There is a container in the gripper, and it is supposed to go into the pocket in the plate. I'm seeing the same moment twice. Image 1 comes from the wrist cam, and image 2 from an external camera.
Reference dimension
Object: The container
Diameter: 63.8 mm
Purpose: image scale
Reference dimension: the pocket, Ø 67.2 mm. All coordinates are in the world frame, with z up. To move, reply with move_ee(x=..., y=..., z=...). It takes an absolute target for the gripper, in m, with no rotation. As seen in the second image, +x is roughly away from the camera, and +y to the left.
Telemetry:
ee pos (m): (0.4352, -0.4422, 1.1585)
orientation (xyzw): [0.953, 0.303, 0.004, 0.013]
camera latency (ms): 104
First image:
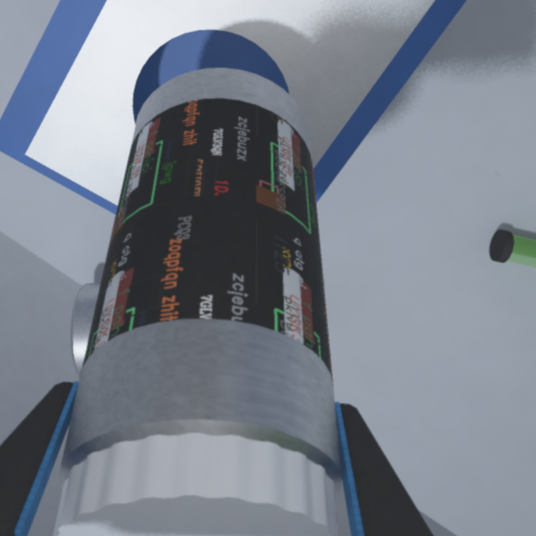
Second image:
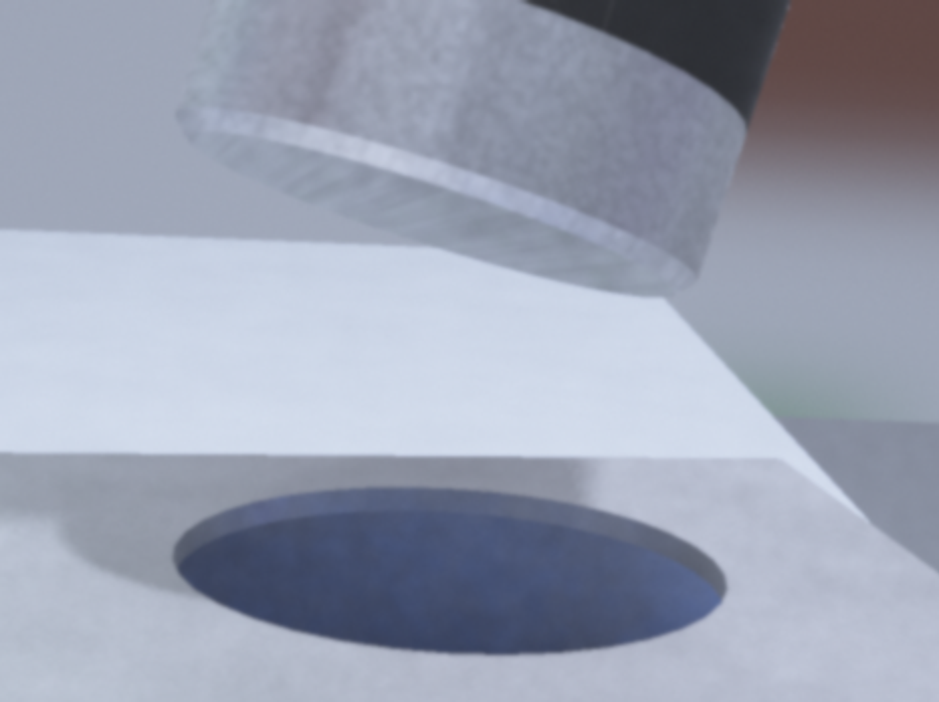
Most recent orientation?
[0.953, 0.303, 0.004, 0.013]

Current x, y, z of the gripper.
(0.4352, -0.4422, 1.1585)
